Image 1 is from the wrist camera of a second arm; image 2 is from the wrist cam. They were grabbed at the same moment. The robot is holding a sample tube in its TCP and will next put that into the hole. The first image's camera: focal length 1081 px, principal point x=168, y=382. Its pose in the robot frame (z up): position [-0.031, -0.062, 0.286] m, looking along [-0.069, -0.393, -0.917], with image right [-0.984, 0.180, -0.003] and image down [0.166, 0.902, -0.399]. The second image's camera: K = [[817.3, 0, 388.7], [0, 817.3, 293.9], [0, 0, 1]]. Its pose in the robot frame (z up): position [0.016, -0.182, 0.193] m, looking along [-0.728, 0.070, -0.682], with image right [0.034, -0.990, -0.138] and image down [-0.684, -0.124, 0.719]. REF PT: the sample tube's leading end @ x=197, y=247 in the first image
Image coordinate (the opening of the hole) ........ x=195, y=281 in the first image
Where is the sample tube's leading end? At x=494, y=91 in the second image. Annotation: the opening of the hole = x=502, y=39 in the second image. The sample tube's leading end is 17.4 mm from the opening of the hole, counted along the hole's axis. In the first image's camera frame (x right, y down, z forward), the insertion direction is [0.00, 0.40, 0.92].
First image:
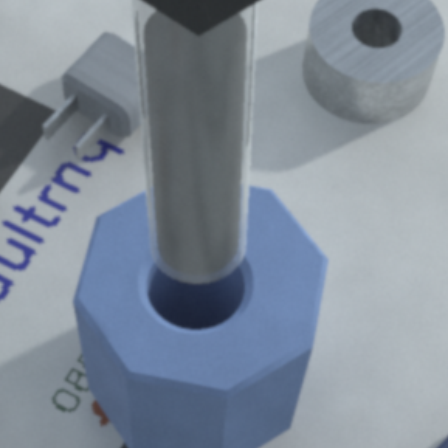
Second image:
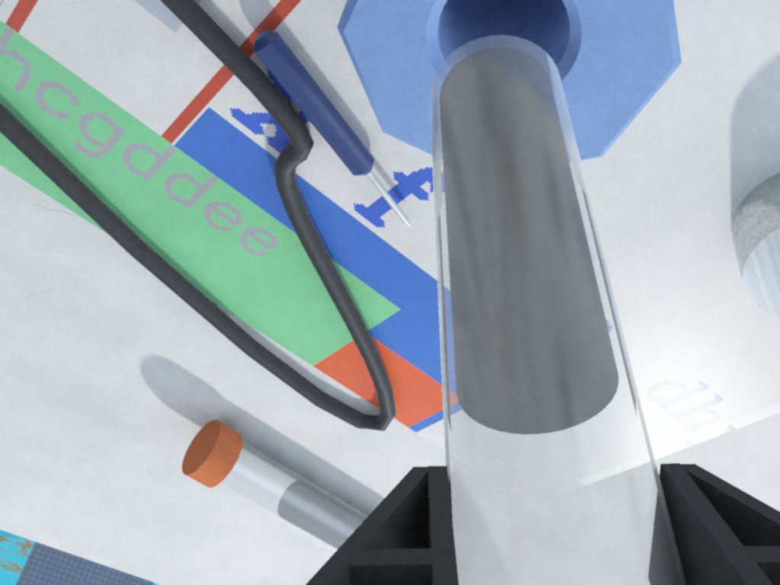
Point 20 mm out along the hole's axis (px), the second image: x=497, y=100
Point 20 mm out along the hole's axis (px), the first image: x=197, y=239
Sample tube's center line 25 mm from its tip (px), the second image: x=507, y=186
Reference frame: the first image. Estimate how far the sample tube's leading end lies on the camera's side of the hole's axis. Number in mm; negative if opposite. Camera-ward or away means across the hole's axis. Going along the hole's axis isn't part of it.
0.6
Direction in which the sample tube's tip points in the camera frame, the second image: [0.01, -0.72, 0.69]
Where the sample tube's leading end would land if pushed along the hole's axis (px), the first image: x=196, y=284
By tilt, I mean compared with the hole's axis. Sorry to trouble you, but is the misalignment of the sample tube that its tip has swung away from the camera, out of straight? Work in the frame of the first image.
No
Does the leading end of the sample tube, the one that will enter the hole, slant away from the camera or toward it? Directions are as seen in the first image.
toward
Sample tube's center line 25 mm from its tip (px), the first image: x=196, y=172
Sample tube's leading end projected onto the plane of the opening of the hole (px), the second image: x=499, y=39
